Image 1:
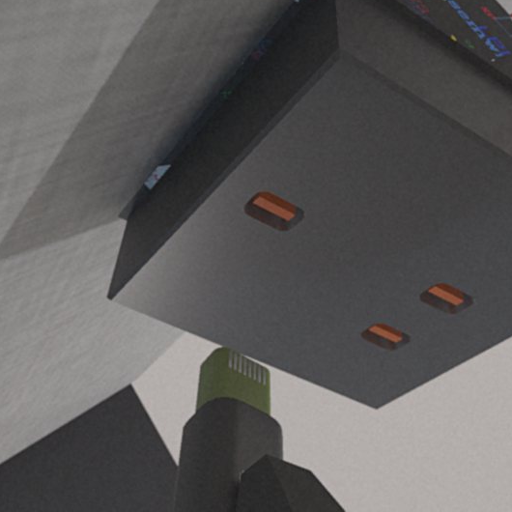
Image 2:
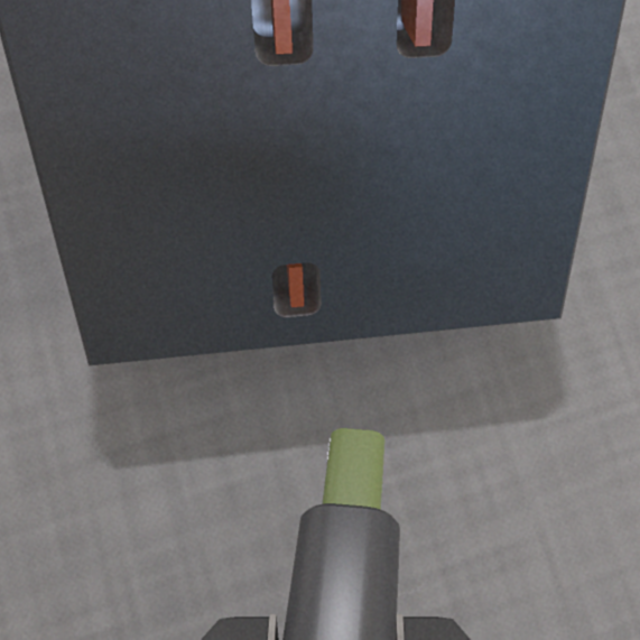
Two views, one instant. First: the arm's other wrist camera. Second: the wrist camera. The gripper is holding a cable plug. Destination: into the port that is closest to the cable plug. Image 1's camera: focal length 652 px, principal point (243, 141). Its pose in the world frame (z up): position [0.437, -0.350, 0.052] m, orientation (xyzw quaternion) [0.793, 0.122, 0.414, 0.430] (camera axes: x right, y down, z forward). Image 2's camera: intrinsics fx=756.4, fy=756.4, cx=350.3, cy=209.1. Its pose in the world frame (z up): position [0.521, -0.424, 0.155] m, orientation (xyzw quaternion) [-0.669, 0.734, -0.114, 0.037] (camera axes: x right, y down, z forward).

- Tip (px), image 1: (235, 370)
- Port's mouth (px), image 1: (274, 211)
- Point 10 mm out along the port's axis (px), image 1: (272, 252)
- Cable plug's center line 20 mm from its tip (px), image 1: (229, 485)
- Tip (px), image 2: (357, 451)
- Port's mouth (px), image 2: (296, 290)
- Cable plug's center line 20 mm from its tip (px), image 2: (343, 605)
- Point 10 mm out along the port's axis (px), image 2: (302, 331)
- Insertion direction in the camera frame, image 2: [-0.14, -0.55, 0.82]
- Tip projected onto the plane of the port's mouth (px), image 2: (329, 299)
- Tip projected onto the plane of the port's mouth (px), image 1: (247, 221)

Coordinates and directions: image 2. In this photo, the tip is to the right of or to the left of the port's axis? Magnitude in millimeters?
Right, 5.2 mm

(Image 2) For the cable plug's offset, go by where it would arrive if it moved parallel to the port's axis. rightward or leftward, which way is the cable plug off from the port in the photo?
rightward

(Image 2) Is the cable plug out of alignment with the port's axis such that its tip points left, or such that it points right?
Right

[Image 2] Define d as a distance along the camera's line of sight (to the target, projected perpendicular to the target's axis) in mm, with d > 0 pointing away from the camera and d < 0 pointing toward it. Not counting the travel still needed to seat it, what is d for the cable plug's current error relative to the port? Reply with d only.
3.1

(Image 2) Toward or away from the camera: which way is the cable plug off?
Away from the camera

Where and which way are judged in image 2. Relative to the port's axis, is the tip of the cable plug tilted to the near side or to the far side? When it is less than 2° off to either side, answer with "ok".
Near side

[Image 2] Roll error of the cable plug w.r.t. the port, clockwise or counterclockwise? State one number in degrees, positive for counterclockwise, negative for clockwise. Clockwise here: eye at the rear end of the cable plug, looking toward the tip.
0

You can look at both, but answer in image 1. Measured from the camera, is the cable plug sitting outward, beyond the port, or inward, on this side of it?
Outward

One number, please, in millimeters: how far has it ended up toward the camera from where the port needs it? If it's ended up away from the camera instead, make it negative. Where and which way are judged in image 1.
-3.2 mm

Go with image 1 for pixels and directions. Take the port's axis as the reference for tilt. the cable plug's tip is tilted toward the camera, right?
no

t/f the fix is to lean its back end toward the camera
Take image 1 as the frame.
false
